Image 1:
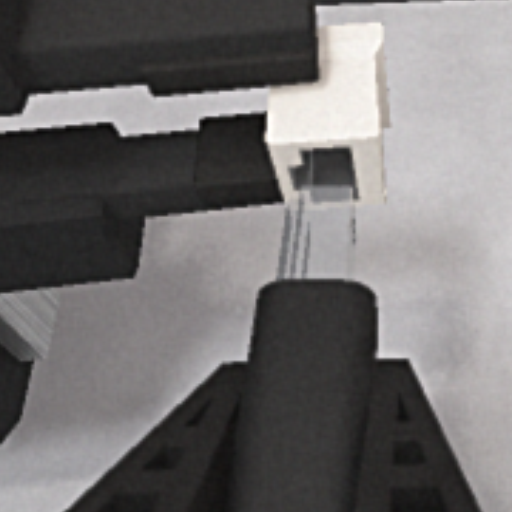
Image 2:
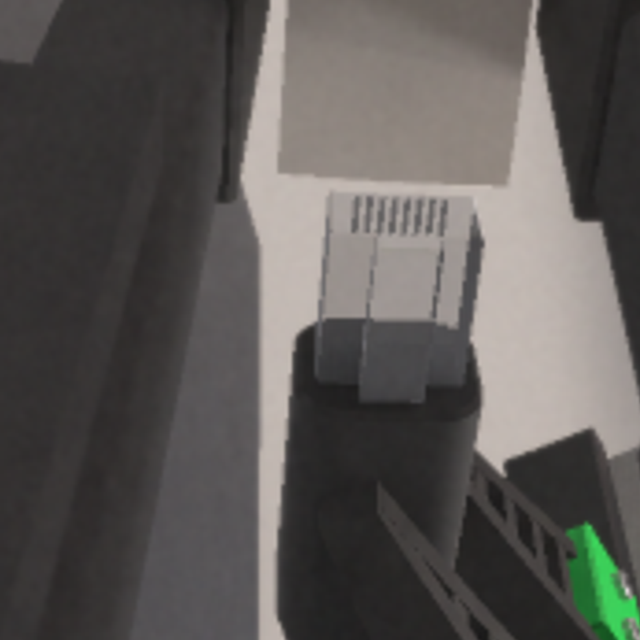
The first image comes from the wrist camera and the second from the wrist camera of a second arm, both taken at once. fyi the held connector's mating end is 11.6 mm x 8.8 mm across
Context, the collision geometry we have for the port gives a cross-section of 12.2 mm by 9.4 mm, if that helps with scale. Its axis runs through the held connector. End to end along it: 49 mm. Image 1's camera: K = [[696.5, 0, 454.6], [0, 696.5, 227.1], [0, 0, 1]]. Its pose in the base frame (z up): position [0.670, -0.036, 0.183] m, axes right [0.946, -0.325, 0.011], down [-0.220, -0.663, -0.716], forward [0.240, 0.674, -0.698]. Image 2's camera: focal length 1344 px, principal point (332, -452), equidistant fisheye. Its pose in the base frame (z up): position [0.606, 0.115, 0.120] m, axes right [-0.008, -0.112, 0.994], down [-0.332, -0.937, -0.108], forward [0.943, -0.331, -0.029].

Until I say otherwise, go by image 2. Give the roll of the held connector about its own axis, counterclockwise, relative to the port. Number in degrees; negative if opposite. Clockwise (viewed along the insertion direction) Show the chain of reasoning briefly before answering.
Across its tip, its midline runs from (329, 210) to (480, 215)
Matched to the port, that would run from (329, 208) to (480, 217)
So it's rolled about 3° clockwise
Final answer: -3
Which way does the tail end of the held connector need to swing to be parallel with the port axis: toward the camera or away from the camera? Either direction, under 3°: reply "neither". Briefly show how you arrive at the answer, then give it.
Tip at (405, 213)
30 mm back along its center line: (371, 492)
If it were straight, that would be at (375, 473)
The difference has a component of 19.8 px toward the camera
At about 7.77 px/mm, that's 19.8 / 7.77 = 2.5 mm
Its tail end leans asin(2.5 / 30) = 5° that way, so its tip points away from the camera
Final answer: away
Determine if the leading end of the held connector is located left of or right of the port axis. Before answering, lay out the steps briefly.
Tip at (405, 213), port at (392, 129)
Gap along the axis ≈ 7.8 mm
Pushed straight in, it lands at (413, 130)
Its miss has a component of 21.8 px right
Scale that way ≈ 13.47 px/mm
Offset = 21.8 / 13.47 = 1.6 mm
Final answer: right
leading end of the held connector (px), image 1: (330, 211)
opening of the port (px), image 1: (330, 176)
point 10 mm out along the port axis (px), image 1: (331, 231)
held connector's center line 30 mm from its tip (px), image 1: (309, 424)
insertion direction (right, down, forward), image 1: [-0.11, -0.81, 0.58]
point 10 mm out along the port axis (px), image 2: (381, 235)
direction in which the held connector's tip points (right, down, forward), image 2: [0.07, -1.00, -0.04]
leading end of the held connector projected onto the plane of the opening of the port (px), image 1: (330, 168)
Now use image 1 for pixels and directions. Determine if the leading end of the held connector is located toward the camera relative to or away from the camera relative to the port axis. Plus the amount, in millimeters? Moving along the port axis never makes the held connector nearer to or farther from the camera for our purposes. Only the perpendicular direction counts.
toward, 1.6 mm
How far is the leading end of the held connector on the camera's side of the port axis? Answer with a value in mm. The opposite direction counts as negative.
1.6
